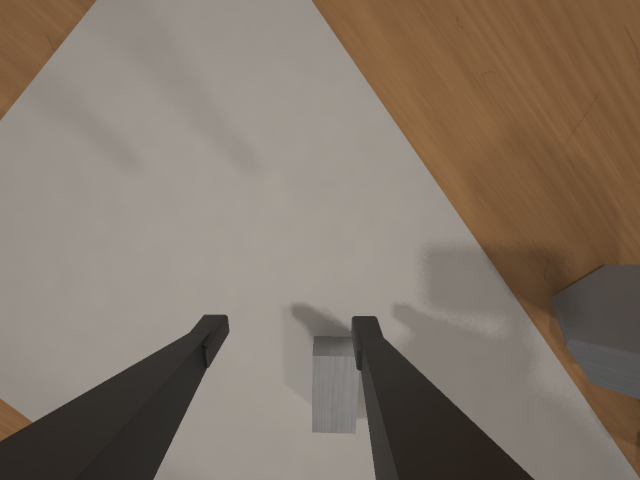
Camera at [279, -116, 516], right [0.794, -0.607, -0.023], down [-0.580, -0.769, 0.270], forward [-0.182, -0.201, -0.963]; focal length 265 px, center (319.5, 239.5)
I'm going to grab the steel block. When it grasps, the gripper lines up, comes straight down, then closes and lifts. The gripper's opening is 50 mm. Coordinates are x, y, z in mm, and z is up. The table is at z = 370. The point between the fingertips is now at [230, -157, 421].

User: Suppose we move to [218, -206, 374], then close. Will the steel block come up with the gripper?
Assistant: Yes.

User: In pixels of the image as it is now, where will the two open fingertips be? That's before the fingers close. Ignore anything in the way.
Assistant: [293, 345] and [373, 346]

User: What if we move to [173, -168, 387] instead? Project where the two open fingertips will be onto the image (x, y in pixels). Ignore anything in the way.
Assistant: [191, 354] and [277, 356]

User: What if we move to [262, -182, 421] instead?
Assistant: [327, 325] and [452, 326]

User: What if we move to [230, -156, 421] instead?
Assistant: [228, 322] and [350, 324]
